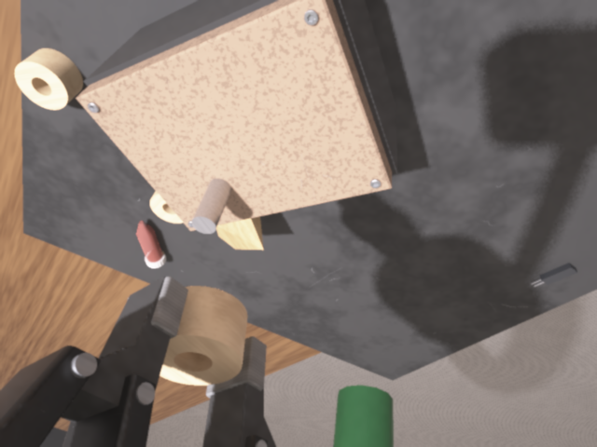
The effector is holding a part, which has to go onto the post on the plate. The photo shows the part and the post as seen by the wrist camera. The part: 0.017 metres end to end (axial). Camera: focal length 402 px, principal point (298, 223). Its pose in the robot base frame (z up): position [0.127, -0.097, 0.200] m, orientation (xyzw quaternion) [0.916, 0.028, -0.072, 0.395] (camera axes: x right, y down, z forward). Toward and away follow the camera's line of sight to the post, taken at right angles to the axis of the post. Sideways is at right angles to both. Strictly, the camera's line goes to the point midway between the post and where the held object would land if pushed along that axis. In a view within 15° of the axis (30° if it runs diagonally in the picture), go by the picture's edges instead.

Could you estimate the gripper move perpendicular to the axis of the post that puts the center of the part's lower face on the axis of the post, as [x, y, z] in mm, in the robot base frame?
[-15.8, -8.0, 0.0]
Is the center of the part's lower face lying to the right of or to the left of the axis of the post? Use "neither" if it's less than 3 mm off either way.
Right
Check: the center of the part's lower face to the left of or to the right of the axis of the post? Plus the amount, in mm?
Right, 11.5 mm
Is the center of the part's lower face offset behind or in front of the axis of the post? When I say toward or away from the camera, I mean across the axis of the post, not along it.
In front
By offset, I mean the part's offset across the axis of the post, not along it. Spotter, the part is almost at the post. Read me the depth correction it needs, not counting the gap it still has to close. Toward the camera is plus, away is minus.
-13.5 mm
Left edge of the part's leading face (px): (159, 302)
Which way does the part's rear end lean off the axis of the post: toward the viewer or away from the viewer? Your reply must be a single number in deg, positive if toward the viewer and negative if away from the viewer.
8
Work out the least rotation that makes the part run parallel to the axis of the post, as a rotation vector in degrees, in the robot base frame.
[5, -9, 0]
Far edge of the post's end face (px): (201, 232)
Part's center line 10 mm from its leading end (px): (197, 340)
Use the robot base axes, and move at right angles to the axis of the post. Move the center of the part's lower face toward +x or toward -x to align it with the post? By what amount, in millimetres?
-x, 15.8 mm
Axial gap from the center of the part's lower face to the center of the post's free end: 44.4 mm
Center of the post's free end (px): (203, 225)
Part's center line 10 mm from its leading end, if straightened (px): (193, 341)
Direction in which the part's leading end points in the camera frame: [0.00, -0.67, 0.74]
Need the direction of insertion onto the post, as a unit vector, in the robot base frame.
[0.00, 0.00, -1.00]
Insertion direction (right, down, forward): [0.15, -0.72, 0.68]
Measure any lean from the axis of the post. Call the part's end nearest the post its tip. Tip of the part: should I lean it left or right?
Right.
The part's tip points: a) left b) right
a
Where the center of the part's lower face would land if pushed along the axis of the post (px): (238, 216)
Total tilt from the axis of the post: 10 degrees
